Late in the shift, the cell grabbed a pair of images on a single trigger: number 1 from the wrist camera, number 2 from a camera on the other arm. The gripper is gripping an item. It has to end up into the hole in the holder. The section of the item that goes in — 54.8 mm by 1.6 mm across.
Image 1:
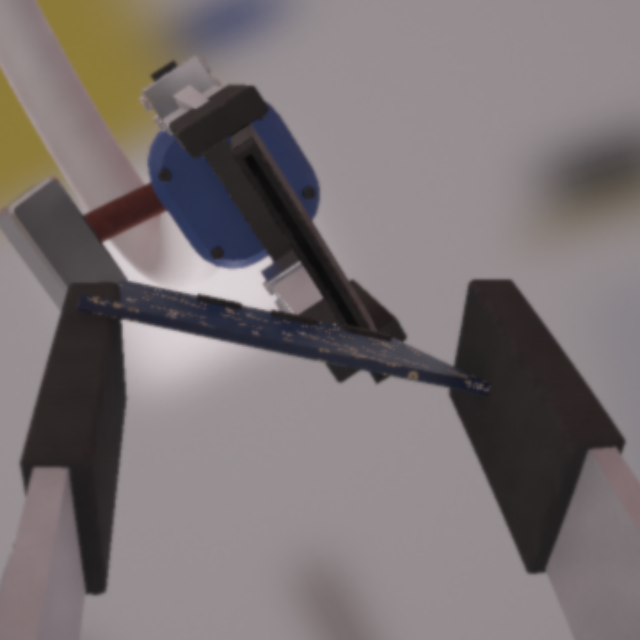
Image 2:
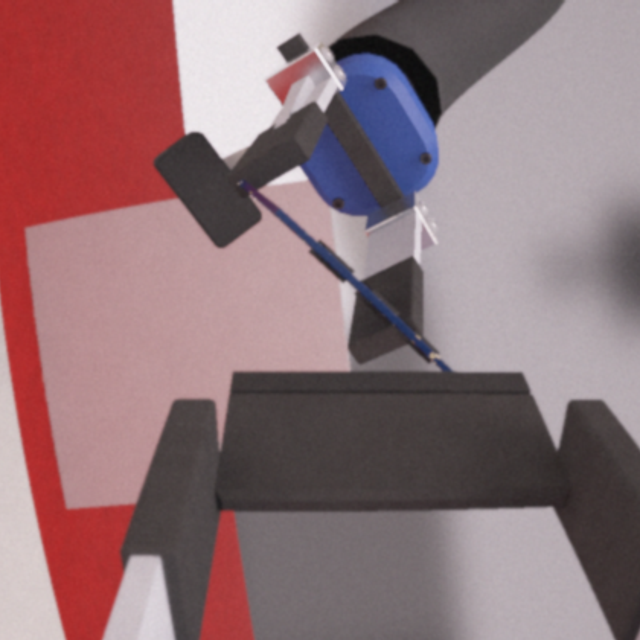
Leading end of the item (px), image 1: (258, 312)
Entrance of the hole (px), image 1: (319, 270)
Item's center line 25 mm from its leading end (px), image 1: (268, 324)
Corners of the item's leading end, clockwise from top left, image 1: (127, 280), (387, 335), (385, 343), (126, 288)
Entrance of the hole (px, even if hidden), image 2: (380, 380)
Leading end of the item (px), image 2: (380, 305)
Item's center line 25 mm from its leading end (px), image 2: (343, 273)
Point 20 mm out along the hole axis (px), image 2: (372, 329)
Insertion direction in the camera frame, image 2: [0.00, 0.60, -0.80]
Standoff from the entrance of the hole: 4.1 mm
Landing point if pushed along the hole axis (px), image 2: (382, 316)
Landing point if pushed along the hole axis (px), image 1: (257, 305)
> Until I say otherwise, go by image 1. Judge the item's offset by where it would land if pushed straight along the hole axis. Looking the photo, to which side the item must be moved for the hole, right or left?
Right
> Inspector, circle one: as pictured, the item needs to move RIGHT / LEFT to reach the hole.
Right
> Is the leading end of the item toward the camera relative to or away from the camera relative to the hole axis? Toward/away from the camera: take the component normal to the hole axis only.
Away
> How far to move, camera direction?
4.2 mm toward the camera.
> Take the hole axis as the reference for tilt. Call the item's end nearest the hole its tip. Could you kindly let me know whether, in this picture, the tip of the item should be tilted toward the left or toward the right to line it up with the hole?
The tip should be tilted toward the right.
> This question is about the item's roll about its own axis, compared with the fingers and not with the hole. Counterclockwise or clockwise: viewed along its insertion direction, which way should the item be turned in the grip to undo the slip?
It should be turned counterclockwise in the grip.
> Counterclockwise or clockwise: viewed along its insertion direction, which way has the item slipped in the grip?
It has slipped clockwise in the grip.
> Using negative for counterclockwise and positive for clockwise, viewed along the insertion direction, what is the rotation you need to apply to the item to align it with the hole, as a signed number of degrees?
+45.1°
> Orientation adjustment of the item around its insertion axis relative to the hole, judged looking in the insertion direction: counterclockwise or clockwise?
clockwise
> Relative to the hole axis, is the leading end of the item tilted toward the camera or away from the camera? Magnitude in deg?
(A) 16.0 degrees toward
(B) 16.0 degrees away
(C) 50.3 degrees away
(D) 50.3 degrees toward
B
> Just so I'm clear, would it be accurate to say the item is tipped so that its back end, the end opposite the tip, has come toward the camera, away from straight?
Yes
